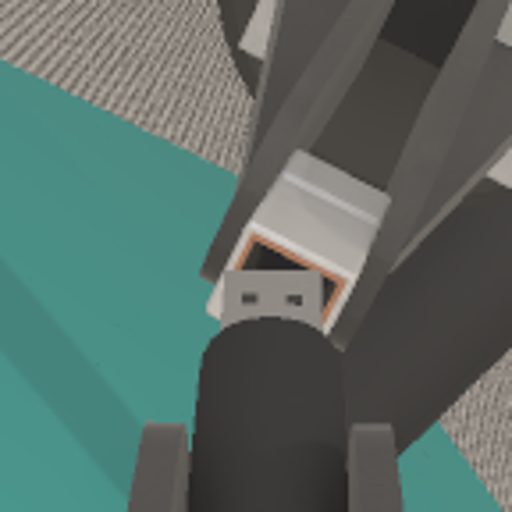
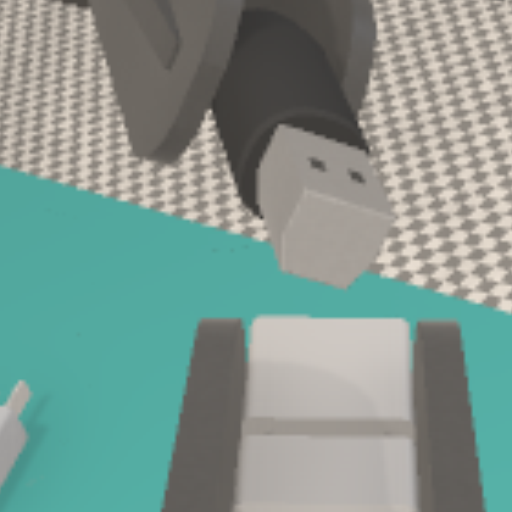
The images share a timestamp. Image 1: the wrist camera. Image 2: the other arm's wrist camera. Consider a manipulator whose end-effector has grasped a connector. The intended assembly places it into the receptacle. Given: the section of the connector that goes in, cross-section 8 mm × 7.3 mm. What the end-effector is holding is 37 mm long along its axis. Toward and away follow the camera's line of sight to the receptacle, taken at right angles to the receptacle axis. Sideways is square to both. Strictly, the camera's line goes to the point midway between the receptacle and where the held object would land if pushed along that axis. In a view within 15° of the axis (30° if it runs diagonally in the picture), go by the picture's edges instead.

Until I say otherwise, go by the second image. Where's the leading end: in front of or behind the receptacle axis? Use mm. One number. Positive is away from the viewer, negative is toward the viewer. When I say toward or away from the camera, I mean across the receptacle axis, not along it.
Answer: -4.5
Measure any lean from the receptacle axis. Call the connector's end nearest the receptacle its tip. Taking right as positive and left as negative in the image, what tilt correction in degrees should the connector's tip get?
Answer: -12°
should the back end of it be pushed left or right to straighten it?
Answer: right
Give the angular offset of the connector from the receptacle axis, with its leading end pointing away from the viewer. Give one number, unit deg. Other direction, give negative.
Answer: 1
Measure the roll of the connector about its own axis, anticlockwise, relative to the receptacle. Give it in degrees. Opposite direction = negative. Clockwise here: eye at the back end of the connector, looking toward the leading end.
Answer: 24
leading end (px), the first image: [272, 307]
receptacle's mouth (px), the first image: [279, 296]
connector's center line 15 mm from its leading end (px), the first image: [270, 397]
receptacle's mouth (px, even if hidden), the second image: [330, 377]
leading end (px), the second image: [332, 243]
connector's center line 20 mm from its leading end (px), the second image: [288, 131]
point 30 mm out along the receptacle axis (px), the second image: [334, 190]
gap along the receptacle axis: 11.9 mm
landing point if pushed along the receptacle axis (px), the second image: [330, 323]
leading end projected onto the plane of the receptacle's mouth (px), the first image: [299, 256]
